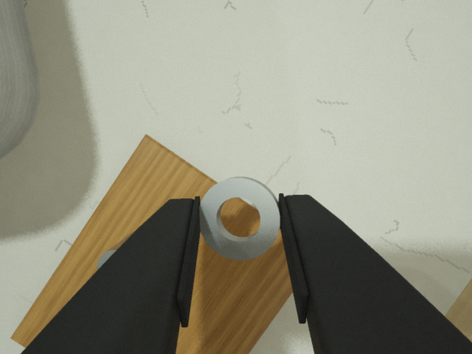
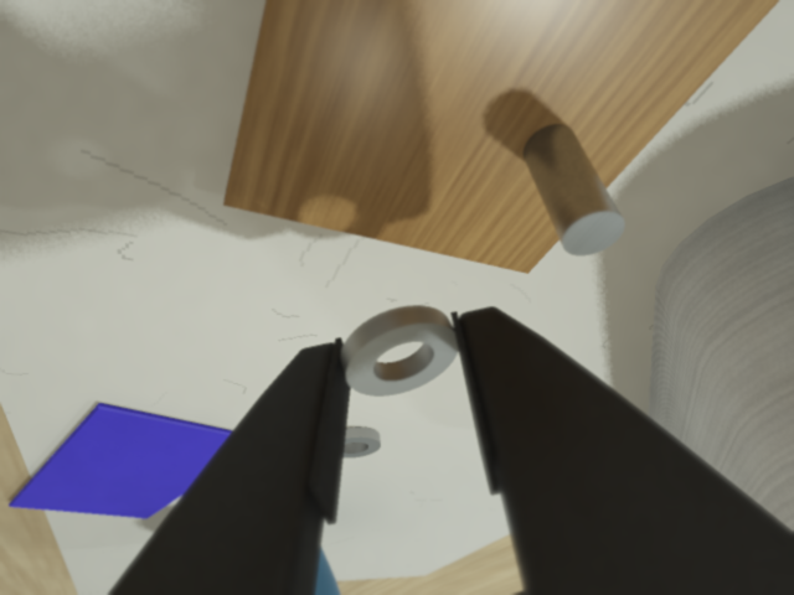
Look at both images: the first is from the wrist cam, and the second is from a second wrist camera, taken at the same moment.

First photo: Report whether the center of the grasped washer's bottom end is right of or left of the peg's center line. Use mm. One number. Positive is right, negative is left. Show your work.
Leading end at (241, 216), peg at (114, 267)
Gap along the axis ≈ 2.9 mm
Pushed straight on, it lands at (241, 213)
Its miss has a component of 127.2 px right
Scale that way ≈ 3.95 px/mm
Offset = 127.2 / 3.95 = 32.2 mm
Answer: 32.2

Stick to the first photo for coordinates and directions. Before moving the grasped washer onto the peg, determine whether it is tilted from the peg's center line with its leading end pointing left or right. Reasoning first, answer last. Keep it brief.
Leading end at (241, 216)
10 mm back along its center line: (232, 225)
If it were straight, that would be at (241, 224)
The difference has a component of 9.2 px left
At about 4.65 px/mm, that's 9.2 / 4.65 = 2.0 mm
Its rear end leans asin(2.0 / 10) = 12° that way, so its leading end points right
Answer: right

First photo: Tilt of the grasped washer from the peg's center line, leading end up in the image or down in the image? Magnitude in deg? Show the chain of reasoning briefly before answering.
Leading end at (241, 216)
10 mm back along its center line: (232, 225)
If it were straight, that would be at (241, 224)
The difference has a component of 0.8 px down in the image
At about 4.59 px/mm, that's 0.8 / 4.59 = 0.2 mm
Its rear end leans asin(0.2 / 10) = 1° that way, so its leading end points up in the image
Answer: up, 1°

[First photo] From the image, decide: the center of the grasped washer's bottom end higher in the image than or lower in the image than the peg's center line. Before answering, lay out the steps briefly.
Leading end at (241, 216), peg at (114, 267)
Gap along the axis ≈ 2.9 mm
Pushed straight on, it lands at (241, 213)
Its miss has a component of 53.2 px up in the image
Scale that way ≈ 3.89 px/mm
Offset = 53.2 / 3.89 = 13.7 mm
Answer: higher
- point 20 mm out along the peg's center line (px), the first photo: (78, 300)
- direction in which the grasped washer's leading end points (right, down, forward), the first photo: [0.20, -0.08, 0.98]
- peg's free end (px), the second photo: (593, 234)
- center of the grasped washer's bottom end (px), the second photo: (396, 343)
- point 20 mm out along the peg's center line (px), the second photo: (652, 351)
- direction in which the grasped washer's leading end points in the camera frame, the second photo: [-0.30, -0.72, 0.63]
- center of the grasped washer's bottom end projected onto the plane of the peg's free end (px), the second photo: (394, 329)
